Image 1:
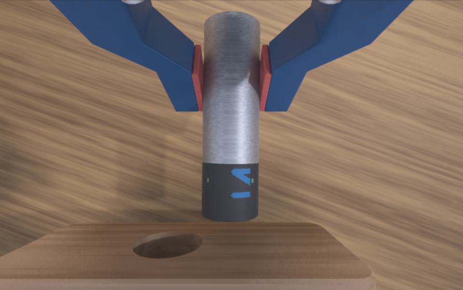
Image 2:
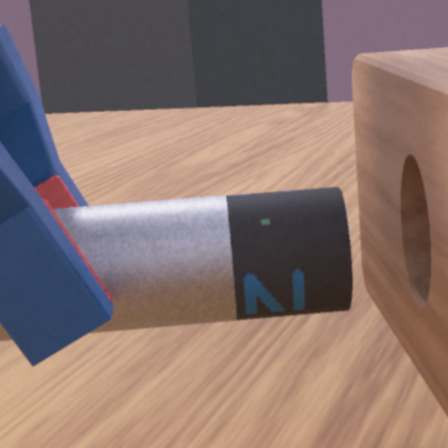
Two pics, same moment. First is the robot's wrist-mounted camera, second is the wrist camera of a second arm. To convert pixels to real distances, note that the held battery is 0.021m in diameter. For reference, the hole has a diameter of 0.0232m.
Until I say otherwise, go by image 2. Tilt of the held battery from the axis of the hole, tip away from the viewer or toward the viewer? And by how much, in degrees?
1 degree toward
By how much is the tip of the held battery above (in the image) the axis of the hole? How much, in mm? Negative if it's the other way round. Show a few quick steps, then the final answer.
Tip at (344, 248), hole at (415, 231)
Gap along the axis ≈ 8.1 mm
Pushed straight in, it lands at (392, 244)
Its miss has a component of 11.4 px toward the bottom of the picture
Scale that way ≈ 6.27 px/mm
Offset = 11.4 / 6.27 = 1.8 mm
So: -1.8
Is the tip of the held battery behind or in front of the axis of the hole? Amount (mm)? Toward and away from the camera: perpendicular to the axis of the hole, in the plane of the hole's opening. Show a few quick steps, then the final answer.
Image 2: tip at (344, 248), hole at (415, 231)
Image 1: tip at (229, 214), hole at (168, 242)
Let g be the gap along the axis, d the offset away from image 2's camera, and s the offset downward in image 2
s ≈ 1.8 mm
In image 2 it looks 11.9 mm out along the axis: 0.98 g + 0.18 d = 11.9
In image 1 it looks 21.9 mm across the axis (right is positive): 1.0 d + 0.04 s = 21.9
Solving: g = 8.1 mm, d = 21.8 mm
So: 21.8 mm behind
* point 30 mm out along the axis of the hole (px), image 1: (168, 155)
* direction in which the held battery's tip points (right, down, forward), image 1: [-0.01, 1.00, -0.01]
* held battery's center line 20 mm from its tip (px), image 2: (226, 258)
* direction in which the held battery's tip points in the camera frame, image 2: [0.99, -0.09, 0.07]
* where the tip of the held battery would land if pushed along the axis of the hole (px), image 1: (229, 235)
